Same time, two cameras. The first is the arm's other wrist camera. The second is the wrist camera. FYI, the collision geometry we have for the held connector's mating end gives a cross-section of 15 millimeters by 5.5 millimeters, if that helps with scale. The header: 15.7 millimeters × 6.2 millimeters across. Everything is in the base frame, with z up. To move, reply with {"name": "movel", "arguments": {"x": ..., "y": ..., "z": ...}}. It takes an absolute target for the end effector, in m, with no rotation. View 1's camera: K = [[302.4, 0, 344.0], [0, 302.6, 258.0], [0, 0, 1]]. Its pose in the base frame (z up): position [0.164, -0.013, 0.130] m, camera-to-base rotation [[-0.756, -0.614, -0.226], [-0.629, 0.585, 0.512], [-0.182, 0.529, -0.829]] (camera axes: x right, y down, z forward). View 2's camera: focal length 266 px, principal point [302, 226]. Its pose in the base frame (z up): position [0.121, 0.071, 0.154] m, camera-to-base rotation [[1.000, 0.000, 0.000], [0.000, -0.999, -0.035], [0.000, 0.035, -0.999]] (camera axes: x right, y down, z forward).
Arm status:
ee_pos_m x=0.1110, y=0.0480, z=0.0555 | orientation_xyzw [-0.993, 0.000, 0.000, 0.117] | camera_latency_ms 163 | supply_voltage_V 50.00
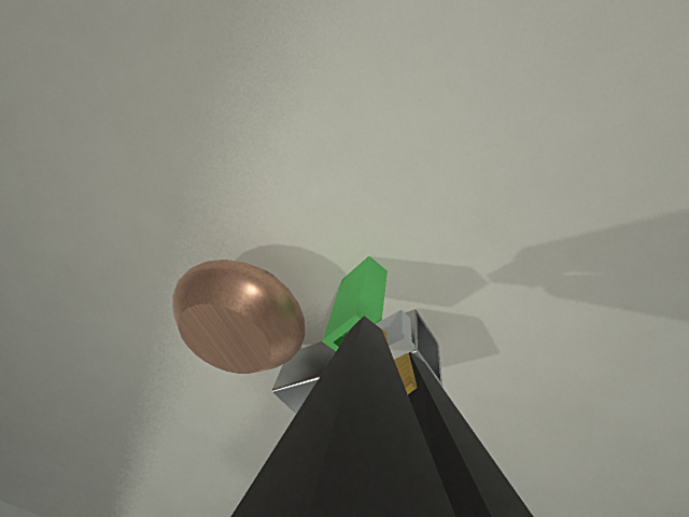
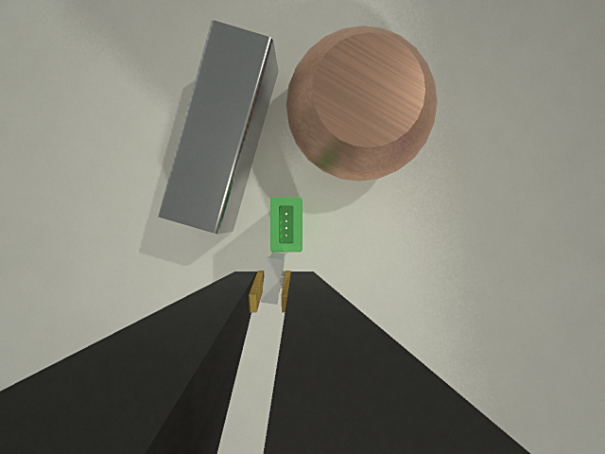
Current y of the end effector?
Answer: 0.0480
